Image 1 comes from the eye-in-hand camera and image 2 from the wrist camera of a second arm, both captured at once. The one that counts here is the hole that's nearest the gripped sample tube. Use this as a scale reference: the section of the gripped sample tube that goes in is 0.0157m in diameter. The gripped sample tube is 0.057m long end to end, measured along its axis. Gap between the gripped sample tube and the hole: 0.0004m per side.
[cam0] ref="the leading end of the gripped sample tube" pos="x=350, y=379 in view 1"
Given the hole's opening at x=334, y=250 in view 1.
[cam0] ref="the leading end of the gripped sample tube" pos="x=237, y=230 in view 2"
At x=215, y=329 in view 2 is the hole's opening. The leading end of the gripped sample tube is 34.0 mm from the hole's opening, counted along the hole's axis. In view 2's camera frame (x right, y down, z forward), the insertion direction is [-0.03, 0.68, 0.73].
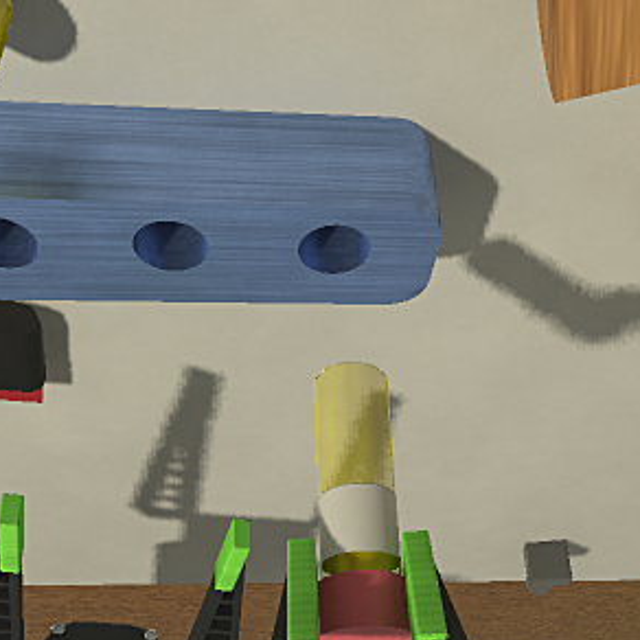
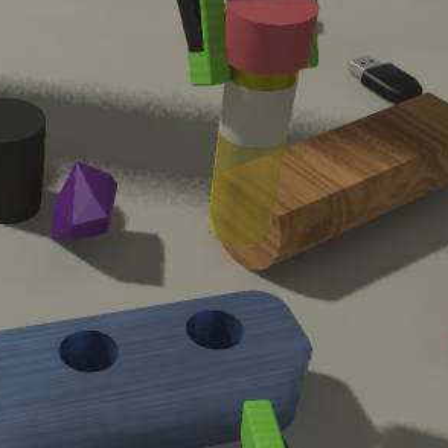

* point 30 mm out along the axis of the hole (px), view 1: x=342, y=362
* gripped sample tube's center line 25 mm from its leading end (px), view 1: x=356, y=485
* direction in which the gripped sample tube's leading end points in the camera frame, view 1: [-0.05, -0.93, 0.37]
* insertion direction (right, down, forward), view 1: [-0.07, -0.92, 0.38]
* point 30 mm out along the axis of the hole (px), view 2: x=229, y=243
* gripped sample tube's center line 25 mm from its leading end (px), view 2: x=251, y=142
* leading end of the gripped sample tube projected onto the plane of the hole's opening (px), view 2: x=220, y=329
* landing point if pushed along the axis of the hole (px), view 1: x=340, y=251
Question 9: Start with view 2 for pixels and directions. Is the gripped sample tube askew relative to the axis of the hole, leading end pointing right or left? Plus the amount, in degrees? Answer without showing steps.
1 deg right
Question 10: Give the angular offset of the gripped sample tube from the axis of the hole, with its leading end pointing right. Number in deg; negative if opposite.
1
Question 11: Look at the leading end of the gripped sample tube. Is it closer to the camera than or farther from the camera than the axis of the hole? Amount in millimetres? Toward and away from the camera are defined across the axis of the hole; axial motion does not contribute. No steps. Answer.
0.4 mm farther
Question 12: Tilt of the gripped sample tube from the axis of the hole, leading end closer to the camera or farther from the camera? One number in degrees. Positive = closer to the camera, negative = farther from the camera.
-1
